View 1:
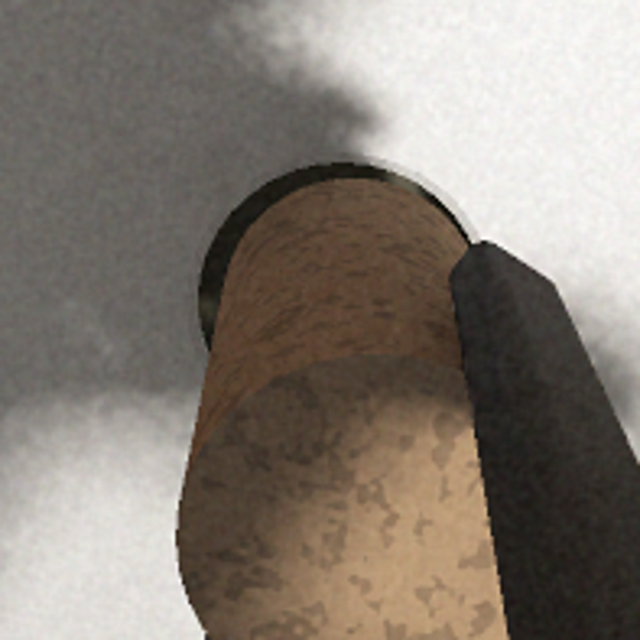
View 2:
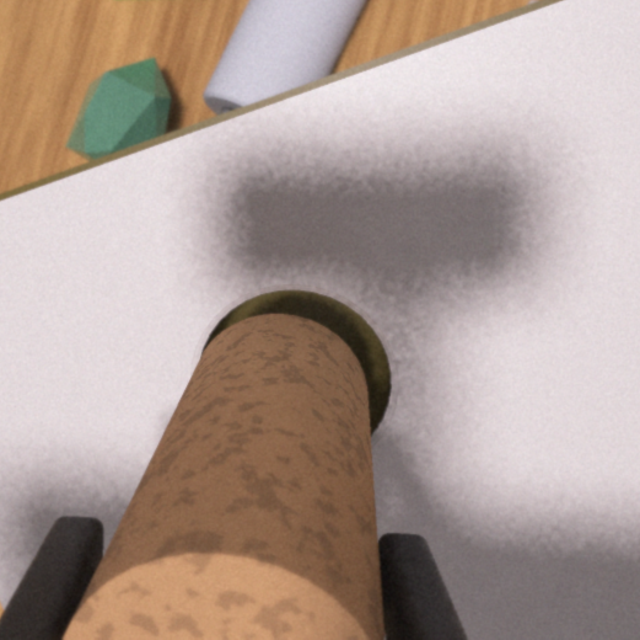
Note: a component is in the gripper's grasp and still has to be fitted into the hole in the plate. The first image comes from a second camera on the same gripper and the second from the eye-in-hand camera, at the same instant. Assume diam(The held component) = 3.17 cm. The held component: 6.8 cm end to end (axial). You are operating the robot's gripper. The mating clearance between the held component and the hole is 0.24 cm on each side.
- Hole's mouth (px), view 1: (341, 306)
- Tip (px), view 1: (352, 306)
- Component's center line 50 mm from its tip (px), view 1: (366, 458)
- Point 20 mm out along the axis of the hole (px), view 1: (345, 356)
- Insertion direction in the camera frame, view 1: [-0.02, -0.33, 0.94]
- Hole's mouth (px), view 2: (293, 384)
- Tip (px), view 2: (279, 397)
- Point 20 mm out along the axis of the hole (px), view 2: (285, 433)
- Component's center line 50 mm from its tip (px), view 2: (243, 577)
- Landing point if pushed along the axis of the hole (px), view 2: (281, 384)
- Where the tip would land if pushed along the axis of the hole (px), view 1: (350, 292)

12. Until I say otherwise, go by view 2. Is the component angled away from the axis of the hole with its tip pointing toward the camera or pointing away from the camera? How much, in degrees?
Toward, 1°

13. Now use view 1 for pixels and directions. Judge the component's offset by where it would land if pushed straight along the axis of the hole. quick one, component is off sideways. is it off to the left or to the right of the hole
to the right

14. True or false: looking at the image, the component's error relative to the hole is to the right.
True

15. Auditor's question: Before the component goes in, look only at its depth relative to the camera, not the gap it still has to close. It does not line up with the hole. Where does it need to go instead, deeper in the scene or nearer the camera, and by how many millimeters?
Deeper in the scene, 1.7 mm

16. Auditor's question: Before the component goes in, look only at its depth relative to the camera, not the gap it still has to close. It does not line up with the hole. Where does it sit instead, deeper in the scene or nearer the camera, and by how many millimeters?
Nearer the camera, 1.7 mm
